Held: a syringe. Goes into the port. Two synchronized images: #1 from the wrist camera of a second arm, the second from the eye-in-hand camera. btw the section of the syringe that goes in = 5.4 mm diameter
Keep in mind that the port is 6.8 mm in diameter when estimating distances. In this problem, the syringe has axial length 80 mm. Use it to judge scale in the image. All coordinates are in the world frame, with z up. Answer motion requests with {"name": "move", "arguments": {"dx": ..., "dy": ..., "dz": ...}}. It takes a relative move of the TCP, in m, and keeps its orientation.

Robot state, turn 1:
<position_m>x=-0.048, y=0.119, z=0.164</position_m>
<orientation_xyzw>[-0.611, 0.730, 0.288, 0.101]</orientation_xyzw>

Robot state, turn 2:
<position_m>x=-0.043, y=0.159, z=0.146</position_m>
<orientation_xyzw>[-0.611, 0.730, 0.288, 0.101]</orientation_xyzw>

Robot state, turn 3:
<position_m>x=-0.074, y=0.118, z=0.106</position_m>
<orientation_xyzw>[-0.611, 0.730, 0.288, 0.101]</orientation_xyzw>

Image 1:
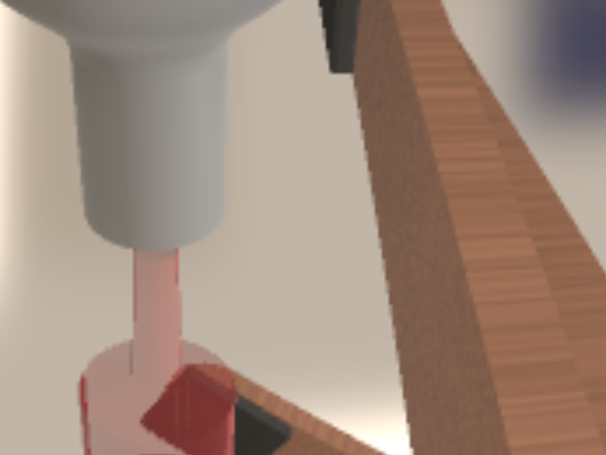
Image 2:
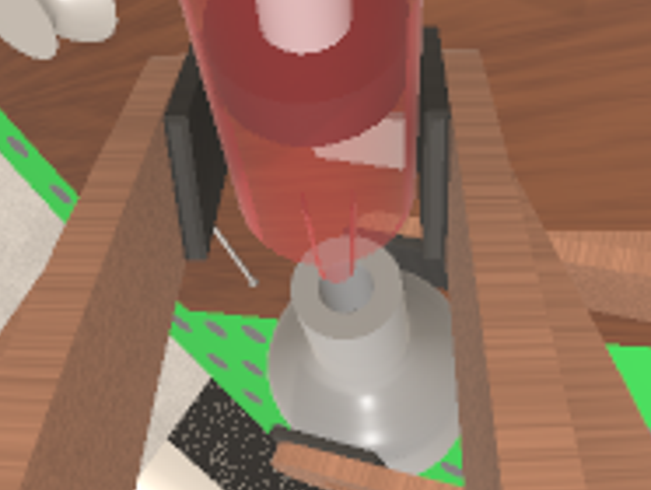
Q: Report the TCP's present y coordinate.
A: 0.118 m

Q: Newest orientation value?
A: [-0.611, 0.730, 0.288, 0.101]

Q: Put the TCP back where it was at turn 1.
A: {"name": "move", "arguments": {"dx": 0.026, "dy": 0.001, "dz": 0.058}}
